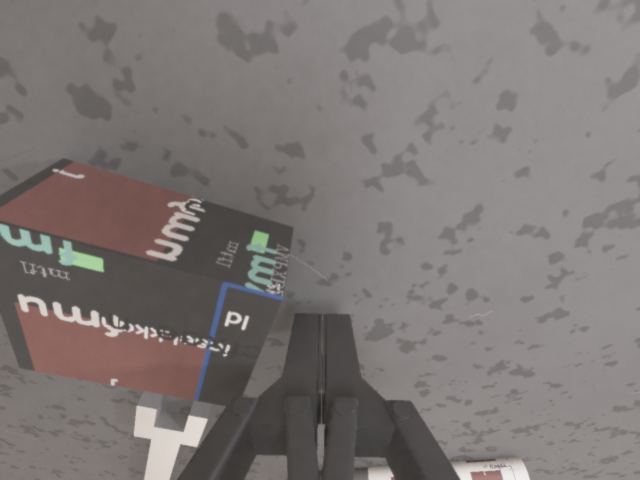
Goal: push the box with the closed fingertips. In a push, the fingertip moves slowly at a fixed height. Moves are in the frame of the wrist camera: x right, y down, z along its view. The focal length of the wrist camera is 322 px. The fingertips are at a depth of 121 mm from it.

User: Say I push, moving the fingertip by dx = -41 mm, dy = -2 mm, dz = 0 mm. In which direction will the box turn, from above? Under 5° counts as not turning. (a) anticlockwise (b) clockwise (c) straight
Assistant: b

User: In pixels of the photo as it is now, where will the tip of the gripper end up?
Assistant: (212, 327)

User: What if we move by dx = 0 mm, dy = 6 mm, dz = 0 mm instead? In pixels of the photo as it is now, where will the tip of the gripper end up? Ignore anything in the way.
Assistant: (322, 348)
